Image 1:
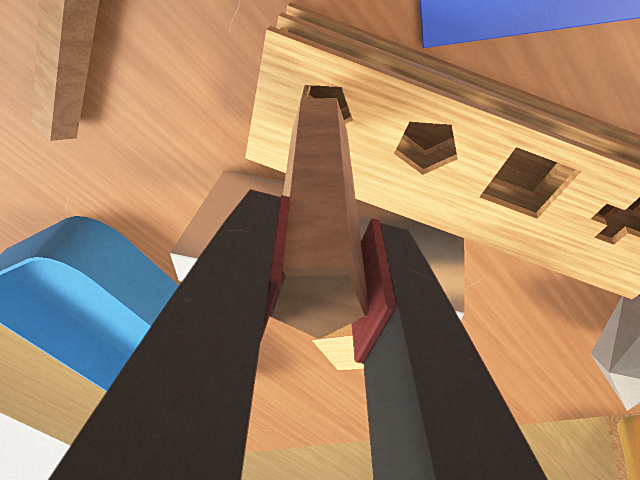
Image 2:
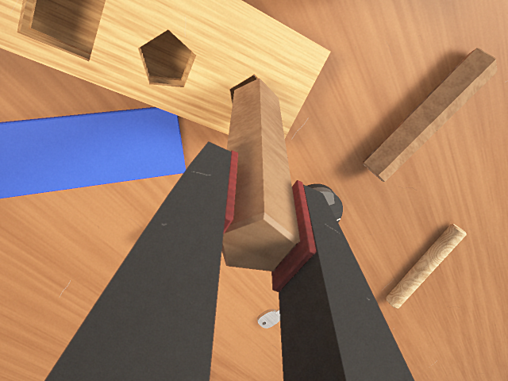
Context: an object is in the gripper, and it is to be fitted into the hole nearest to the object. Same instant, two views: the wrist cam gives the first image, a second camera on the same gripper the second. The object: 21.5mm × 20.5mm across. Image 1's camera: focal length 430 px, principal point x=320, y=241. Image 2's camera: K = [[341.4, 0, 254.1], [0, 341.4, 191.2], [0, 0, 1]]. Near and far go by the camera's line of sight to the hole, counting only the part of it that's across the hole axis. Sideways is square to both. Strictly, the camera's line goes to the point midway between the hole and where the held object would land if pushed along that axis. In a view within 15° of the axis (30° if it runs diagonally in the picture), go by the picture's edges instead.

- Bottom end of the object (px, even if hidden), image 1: x=319, y=121
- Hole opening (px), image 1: x=324, y=109
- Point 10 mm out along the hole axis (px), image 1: x=318, y=122
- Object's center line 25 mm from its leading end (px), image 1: x=318, y=148
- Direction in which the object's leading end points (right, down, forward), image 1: [0.00, -0.60, 0.80]
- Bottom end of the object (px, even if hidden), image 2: x=255, y=100
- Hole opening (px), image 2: x=250, y=98
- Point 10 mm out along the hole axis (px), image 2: x=255, y=104
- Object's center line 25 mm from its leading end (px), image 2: x=255, y=122
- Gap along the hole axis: 7 mm
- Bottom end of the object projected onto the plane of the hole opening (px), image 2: x=251, y=96
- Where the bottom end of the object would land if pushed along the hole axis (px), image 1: x=323, y=112

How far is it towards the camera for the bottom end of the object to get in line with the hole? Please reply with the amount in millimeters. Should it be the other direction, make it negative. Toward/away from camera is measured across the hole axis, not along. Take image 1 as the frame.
1

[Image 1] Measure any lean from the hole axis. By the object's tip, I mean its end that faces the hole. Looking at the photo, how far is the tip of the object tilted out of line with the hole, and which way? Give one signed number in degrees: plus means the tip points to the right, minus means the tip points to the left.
-9°

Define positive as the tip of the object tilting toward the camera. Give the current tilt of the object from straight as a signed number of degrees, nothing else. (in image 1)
-13

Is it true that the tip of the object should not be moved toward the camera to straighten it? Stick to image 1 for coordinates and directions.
No
